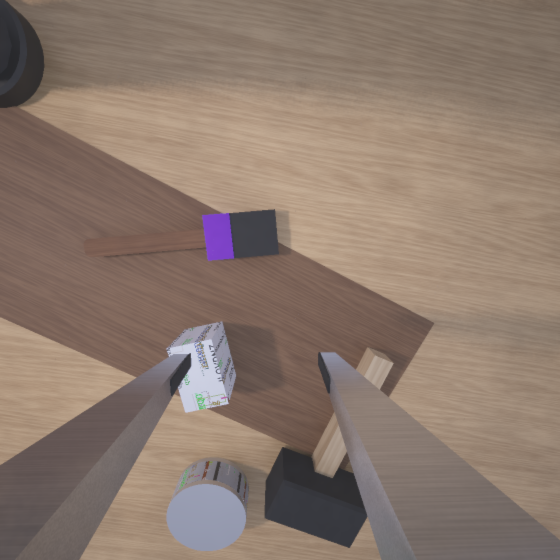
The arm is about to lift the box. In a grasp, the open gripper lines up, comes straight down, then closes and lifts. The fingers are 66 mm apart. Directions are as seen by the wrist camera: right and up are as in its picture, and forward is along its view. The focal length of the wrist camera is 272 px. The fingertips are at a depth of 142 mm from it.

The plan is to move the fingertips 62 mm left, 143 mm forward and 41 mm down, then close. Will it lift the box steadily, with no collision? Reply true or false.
true

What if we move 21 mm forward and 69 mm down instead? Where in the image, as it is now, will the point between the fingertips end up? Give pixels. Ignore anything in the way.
(258, 463)

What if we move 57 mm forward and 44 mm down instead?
(262, 396)

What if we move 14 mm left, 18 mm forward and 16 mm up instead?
(234, 323)

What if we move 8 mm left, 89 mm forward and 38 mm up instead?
(255, 284)

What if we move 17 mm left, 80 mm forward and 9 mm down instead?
(242, 342)

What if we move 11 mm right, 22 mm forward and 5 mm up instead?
(277, 340)

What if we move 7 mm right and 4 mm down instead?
(268, 365)

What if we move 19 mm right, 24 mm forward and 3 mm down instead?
(289, 351)
